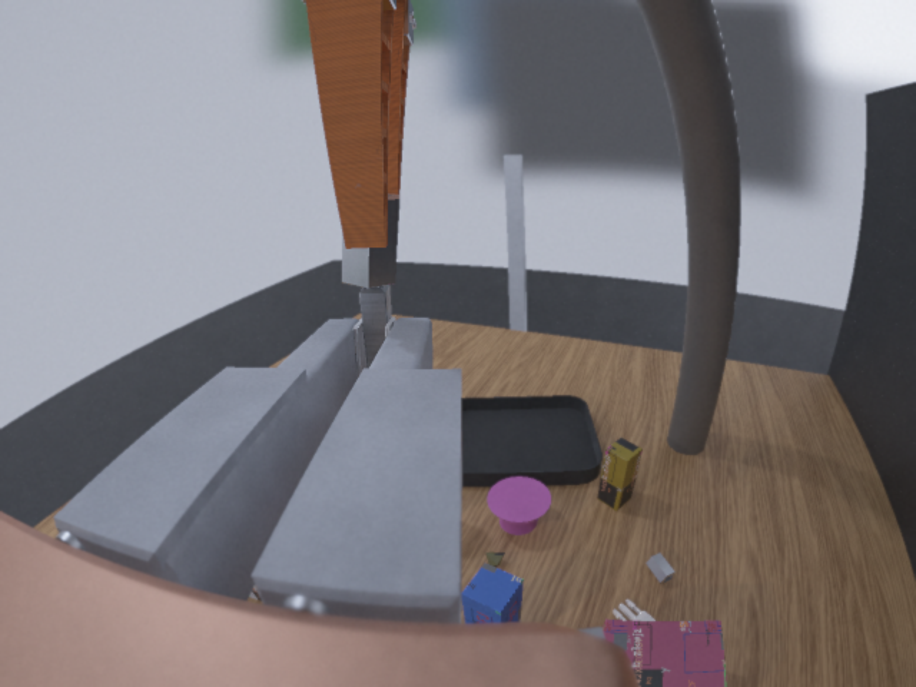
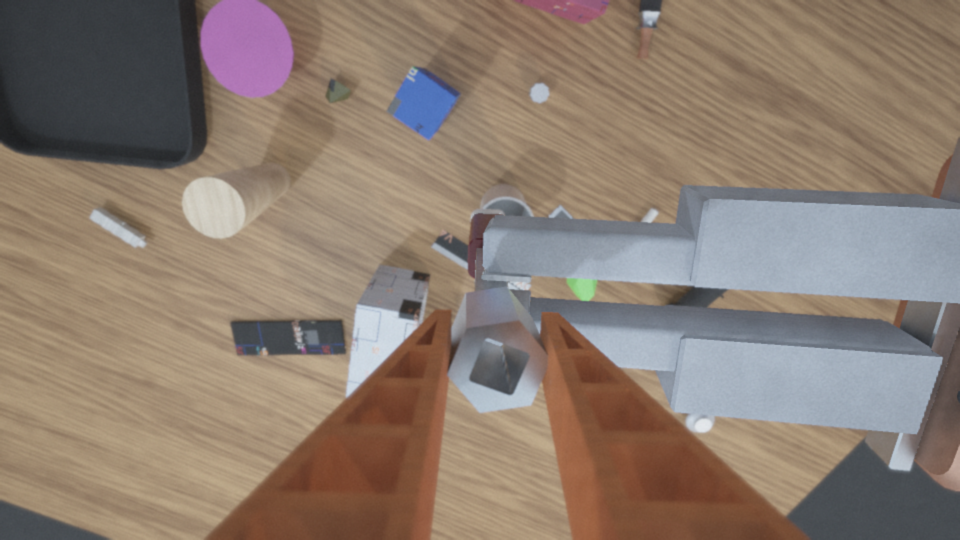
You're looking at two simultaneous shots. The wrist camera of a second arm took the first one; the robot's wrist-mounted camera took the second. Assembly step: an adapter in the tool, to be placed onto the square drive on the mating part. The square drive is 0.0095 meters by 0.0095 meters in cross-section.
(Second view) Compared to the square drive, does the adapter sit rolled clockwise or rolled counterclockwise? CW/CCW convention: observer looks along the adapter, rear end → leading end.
clockwise
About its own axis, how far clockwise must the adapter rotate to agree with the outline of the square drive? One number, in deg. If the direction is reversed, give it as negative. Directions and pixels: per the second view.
-20
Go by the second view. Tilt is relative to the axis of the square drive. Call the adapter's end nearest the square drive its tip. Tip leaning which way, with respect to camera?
Away from the camera.
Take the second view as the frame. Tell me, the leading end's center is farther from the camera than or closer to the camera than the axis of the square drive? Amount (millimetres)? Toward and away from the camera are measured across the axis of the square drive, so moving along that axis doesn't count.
1.6 mm farther
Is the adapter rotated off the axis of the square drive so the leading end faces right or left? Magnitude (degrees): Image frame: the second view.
2° left
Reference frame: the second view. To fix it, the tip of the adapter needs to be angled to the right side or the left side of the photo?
It needs to be angled to the right side.
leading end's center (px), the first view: [369, 278]
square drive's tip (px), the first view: [374, 284]
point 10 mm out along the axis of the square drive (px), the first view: [372, 256]
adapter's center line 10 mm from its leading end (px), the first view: [370, 250]
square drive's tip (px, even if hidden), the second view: [491, 314]
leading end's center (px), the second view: [491, 323]
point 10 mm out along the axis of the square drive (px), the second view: [492, 330]
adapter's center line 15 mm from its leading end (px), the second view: [494, 343]
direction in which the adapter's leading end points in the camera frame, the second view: [-0.02, -0.20, 0.98]
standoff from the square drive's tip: 2.3 mm
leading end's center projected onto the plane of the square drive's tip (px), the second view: [491, 319]
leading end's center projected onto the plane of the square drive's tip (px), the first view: [369, 284]
